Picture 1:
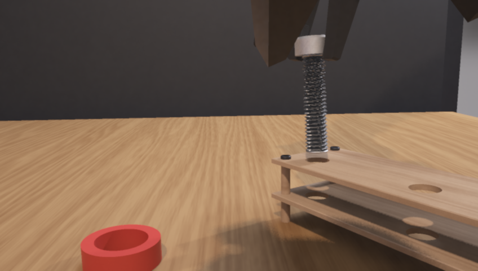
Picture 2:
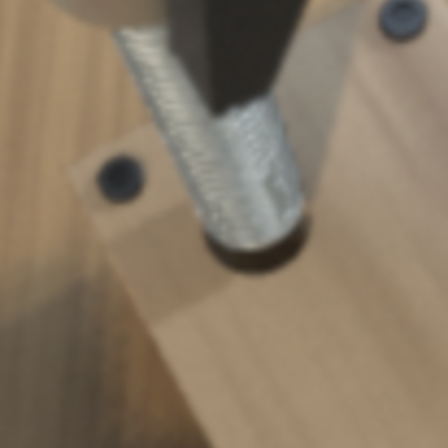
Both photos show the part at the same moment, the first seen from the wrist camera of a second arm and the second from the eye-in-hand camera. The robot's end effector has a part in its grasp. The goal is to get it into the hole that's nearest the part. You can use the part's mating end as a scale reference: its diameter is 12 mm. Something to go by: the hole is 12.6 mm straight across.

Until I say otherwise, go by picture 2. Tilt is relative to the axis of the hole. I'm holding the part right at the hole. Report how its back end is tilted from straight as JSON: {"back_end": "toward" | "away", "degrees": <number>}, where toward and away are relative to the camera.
{"back_end": "away", "degrees": 4}

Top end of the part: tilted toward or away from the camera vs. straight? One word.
away

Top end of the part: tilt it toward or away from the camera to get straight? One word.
toward

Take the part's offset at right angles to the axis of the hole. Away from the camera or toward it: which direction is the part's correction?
Toward the camera.
